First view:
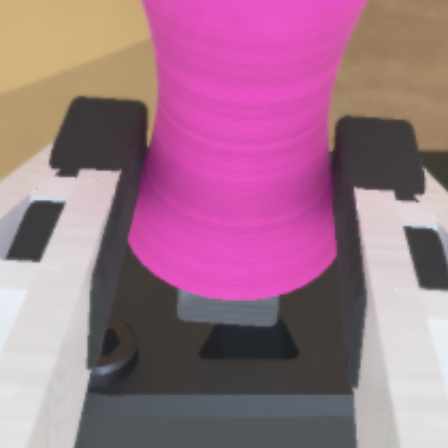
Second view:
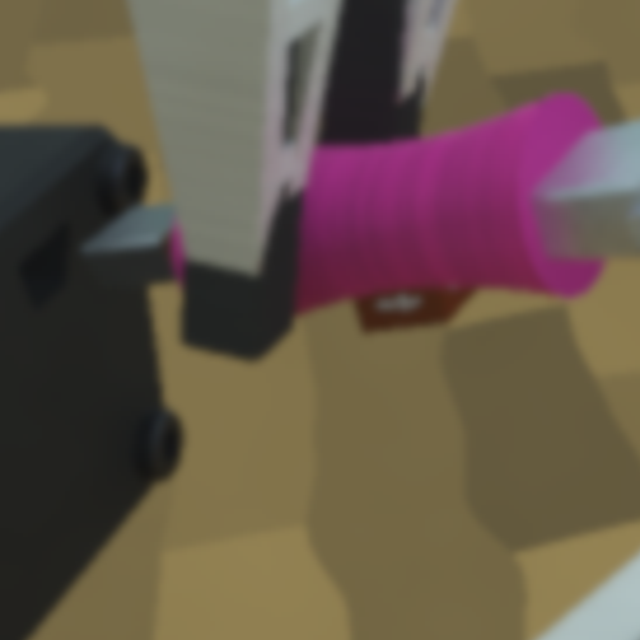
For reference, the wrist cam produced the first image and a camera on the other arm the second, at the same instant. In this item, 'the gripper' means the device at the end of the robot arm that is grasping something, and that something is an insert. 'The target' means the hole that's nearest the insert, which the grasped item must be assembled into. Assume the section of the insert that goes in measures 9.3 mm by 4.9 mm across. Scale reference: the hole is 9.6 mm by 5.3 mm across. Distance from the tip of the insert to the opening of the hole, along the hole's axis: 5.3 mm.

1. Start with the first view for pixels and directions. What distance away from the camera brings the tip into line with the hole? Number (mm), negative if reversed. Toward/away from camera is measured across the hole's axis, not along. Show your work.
The first view: tip at (228, 301), hole at (249, 337)
The second view: tip at (115, 253), hole at (47, 270)
Let g be the gap along the axis, d the offset away from the first view's camera, and s the offset to the right in the first view
s ≈ -1.8 mm
In the first view it looks 3.3 mm out along the axis: 0.7 g + 0.71 d + 0.01 s = 3.3
In the second view it looks -1.4 mm across the axis (down is positive): 0.86 d + 0.51 s = -1.4
Solving: g = 5.3 mm, d = -0.6 mm
So: 0.6
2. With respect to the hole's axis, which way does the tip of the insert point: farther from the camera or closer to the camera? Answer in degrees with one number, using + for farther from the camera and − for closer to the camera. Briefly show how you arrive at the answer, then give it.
Tip at (228, 301)
30 mm back along its center line: (246, 67)
If it were straight, that would be at (210, 27)
The difference has a component of 35.9 px closer to the camera
At about 6.61 px/mm, that's 35.9 / 6.61 = 5.4 mm
Its tail end leans asin(5.4 / 30) = 10° that way, so its tip points farther from the camera
So: 10
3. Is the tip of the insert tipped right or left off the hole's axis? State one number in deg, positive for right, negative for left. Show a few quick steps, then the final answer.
Tip at (228, 301)
30 mm back along its center line: (246, 67)
If it were straight, that would be at (210, 27)
The difference has a component of 32.8 px right
At about 12.2 px/mm, that's 32.8 / 12.2 = 2.7 mm
Its tail end leans asin(2.7 / 30) = 5° that way, so its tip points left
So: -5
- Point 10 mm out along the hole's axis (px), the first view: (245, 256)
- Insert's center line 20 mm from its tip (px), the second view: (324, 225)
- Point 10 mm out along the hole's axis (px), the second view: (161, 269)
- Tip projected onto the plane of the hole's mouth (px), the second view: (55, 253)
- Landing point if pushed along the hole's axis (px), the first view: (231, 344)
